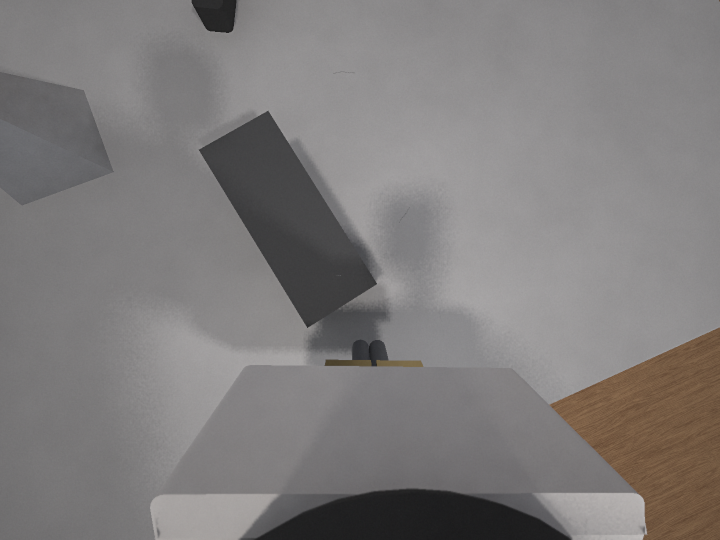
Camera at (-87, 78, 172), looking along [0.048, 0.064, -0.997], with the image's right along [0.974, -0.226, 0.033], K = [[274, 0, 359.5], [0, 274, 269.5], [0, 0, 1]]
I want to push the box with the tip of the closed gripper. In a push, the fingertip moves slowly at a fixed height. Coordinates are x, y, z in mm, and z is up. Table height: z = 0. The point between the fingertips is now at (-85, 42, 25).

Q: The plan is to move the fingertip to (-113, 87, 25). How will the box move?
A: It slides, and turns clockwise by about 15° (seen from above).

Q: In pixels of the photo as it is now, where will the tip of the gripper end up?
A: (299, 283)

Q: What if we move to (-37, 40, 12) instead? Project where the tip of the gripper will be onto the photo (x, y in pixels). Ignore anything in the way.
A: (449, 334)

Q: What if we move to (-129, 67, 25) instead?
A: (276, 328)
